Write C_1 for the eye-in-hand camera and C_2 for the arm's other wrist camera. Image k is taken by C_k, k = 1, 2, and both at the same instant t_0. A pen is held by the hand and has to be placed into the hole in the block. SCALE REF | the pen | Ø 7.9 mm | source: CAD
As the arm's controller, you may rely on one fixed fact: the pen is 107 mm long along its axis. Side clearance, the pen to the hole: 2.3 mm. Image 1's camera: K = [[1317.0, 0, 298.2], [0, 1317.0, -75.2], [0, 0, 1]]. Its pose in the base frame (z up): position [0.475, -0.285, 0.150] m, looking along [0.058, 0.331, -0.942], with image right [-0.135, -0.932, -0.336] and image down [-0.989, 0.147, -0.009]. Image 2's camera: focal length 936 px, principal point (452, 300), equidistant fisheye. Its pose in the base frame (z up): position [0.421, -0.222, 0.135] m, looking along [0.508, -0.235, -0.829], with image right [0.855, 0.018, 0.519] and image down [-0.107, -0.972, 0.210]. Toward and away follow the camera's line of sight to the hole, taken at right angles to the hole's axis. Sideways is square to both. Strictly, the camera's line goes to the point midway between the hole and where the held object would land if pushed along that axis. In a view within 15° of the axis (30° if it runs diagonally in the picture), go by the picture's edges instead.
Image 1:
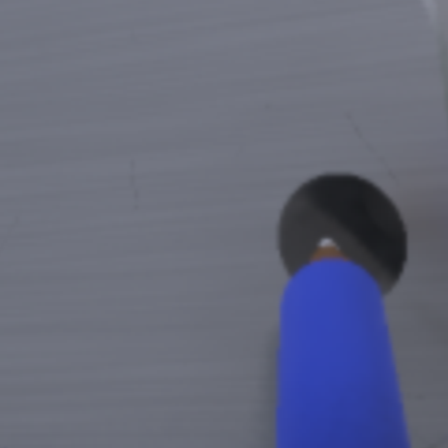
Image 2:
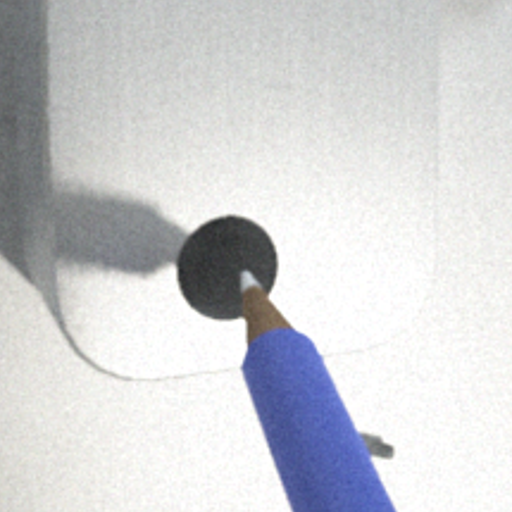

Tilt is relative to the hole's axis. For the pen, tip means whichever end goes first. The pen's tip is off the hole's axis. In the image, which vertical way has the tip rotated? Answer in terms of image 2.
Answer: Up
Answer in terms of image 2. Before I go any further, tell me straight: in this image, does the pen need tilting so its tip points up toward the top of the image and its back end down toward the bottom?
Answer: No
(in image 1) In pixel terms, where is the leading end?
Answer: (326, 242)
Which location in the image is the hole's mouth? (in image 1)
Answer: (341, 241)
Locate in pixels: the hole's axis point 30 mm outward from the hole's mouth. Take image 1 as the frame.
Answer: (211, 333)
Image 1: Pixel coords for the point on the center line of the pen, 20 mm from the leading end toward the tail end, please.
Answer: (333, 324)
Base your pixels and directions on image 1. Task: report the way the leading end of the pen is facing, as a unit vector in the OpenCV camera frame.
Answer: [0.00, -0.06, 1.00]
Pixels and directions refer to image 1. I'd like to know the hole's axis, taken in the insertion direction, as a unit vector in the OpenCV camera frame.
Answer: [0.34, 0.01, 0.94]
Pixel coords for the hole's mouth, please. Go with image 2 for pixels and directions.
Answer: (228, 269)
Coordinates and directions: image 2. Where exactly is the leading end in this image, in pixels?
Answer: (245, 274)
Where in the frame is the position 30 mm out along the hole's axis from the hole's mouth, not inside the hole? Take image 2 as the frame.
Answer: (336, 332)
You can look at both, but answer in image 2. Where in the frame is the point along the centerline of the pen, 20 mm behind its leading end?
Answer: (288, 381)
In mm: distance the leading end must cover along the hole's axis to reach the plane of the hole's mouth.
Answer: 3.9 mm
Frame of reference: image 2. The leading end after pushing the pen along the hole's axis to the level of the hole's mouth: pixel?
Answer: (234, 268)
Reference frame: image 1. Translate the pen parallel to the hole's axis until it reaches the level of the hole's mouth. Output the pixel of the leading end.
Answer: (340, 233)
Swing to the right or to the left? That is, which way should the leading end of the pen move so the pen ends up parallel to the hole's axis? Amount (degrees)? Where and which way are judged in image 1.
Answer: 20° right
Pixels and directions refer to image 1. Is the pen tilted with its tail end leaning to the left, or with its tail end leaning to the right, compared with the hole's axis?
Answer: right
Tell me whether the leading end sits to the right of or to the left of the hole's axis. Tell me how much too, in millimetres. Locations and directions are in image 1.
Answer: 0.1 mm left
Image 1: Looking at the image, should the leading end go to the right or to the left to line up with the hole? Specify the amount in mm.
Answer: 0.1 mm right
